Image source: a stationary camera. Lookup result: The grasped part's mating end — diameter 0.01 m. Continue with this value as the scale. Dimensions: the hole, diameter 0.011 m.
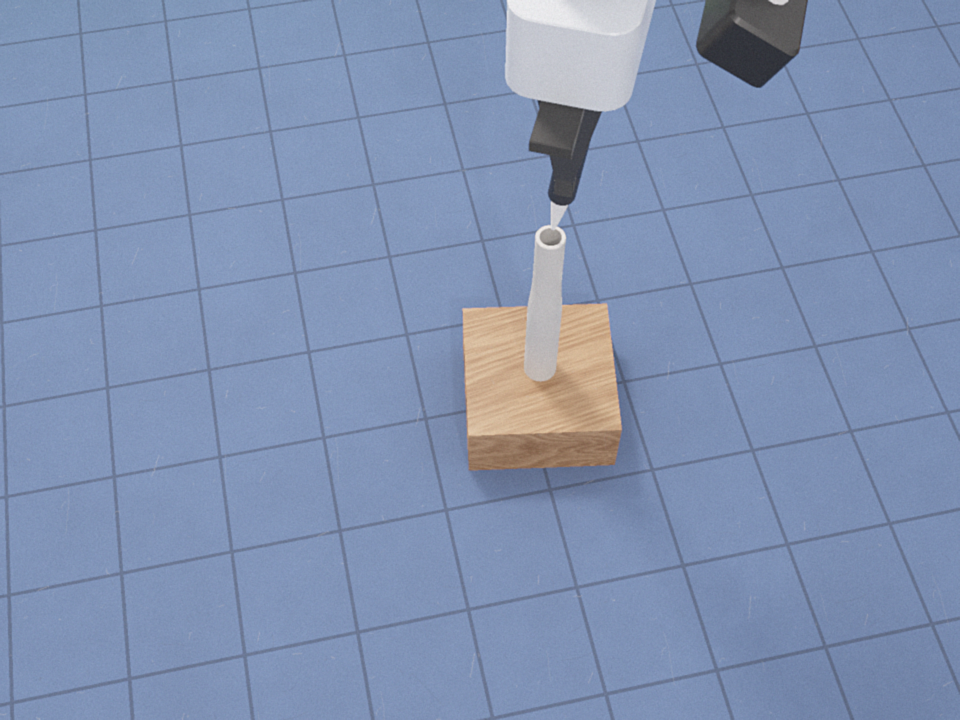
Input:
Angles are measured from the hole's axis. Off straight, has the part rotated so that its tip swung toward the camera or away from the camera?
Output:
Away from the camera
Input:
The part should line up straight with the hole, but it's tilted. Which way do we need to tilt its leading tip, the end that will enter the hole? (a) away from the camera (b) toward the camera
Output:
b
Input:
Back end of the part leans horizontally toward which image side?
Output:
Right
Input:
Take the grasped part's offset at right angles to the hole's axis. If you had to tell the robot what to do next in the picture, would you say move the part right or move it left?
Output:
I'd say move it left.
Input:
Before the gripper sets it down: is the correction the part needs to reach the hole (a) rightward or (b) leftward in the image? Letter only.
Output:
b
